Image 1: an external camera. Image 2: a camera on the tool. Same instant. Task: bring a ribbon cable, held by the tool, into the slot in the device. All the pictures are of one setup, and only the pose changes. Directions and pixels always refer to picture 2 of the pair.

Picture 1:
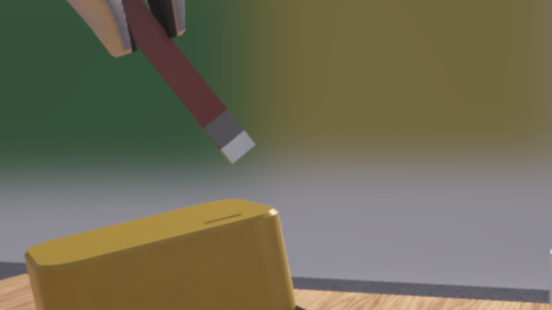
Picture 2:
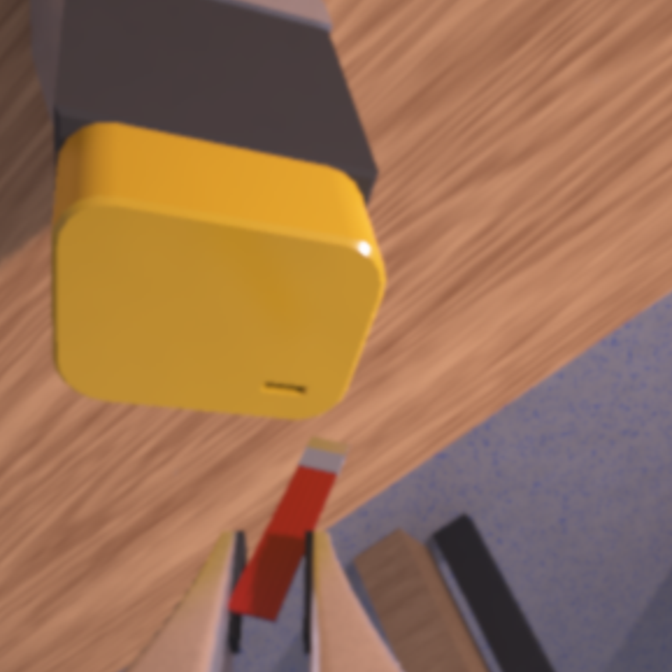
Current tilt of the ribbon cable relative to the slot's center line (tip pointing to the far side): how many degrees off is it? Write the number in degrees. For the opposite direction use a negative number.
19
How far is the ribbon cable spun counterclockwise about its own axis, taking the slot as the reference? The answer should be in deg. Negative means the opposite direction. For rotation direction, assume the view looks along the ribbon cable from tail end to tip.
11
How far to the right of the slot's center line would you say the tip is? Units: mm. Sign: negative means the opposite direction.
6.6

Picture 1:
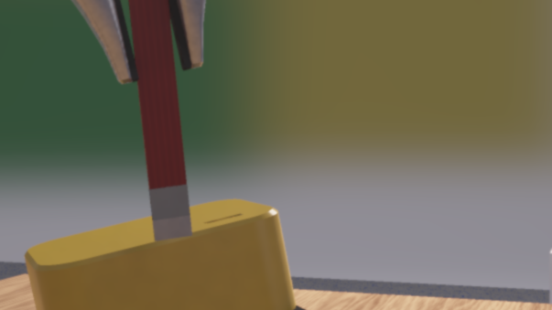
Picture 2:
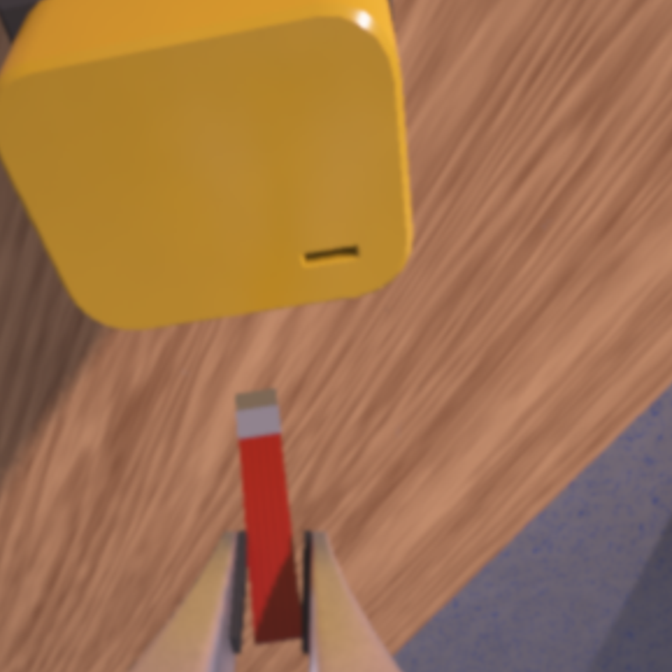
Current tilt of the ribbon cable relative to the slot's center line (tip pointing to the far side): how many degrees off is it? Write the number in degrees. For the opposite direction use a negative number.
-5
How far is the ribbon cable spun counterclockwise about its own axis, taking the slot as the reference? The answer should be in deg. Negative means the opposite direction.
-4
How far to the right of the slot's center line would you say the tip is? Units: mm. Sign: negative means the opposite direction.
-12.1

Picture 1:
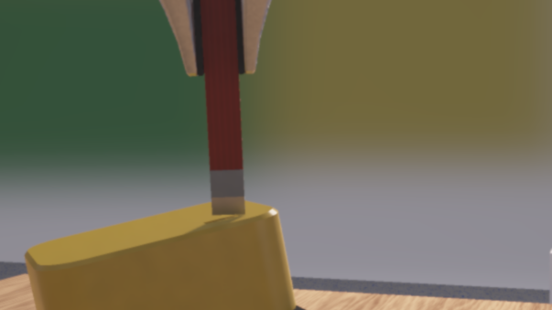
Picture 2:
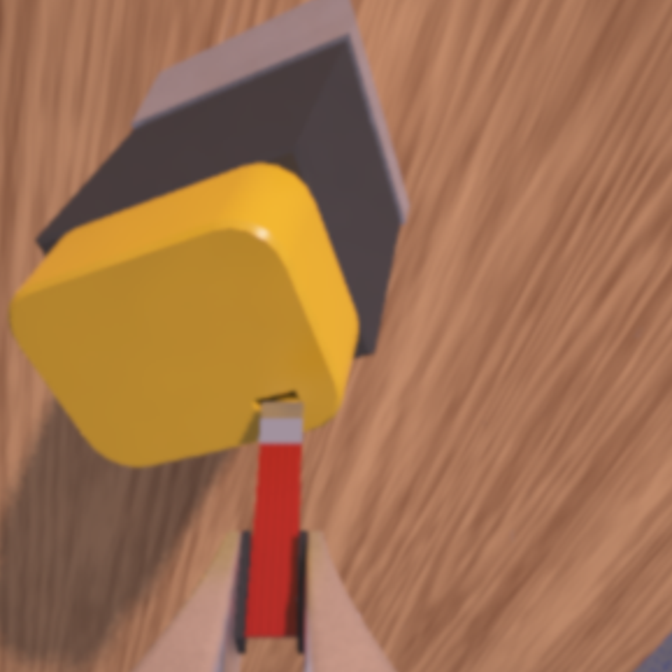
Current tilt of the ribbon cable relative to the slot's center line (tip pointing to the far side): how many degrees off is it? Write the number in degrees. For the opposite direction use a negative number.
-4
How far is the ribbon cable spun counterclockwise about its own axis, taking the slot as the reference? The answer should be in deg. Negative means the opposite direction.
-21
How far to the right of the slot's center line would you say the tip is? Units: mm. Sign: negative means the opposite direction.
1.4

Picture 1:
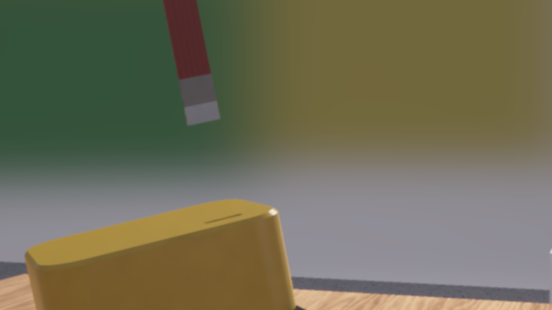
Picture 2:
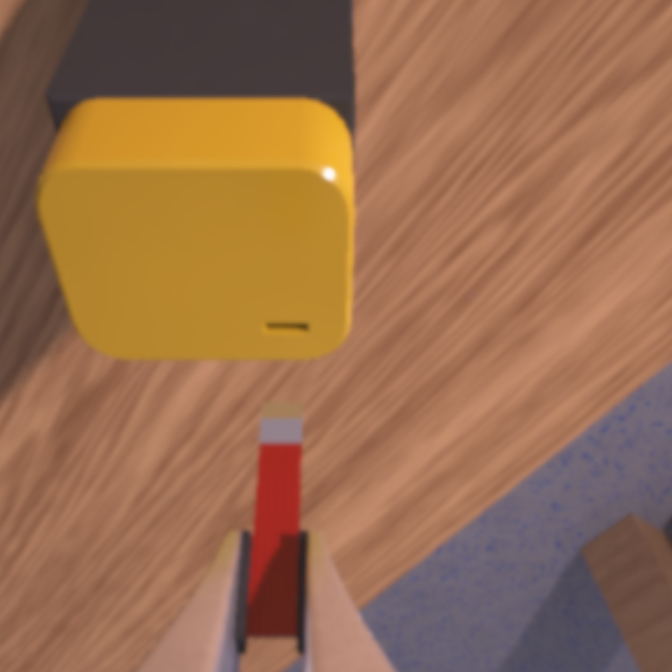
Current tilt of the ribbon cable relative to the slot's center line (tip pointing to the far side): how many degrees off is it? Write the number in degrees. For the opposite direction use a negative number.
0
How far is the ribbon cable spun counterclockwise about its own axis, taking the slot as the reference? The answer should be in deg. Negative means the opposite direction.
0
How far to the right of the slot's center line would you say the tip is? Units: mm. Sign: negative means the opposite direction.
0.0

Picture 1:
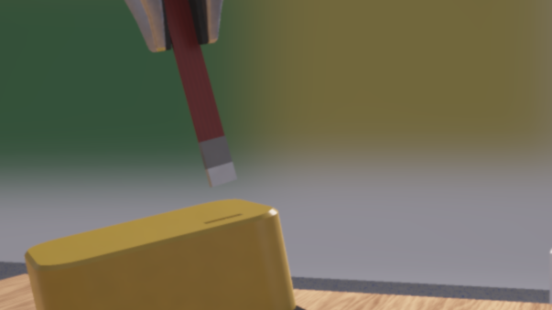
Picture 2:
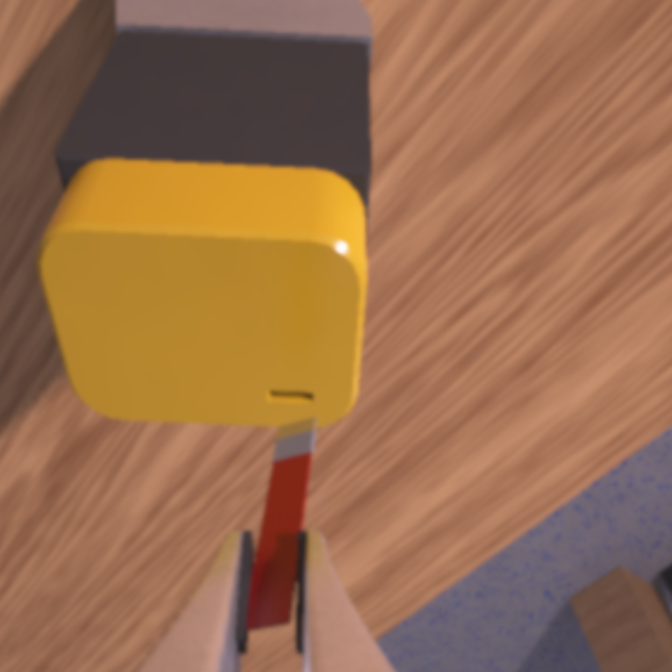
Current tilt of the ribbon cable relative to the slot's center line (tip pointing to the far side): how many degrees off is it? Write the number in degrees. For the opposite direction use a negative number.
5
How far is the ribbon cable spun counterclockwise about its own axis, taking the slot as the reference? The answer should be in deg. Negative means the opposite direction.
23
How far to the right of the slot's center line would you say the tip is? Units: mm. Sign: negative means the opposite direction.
1.7
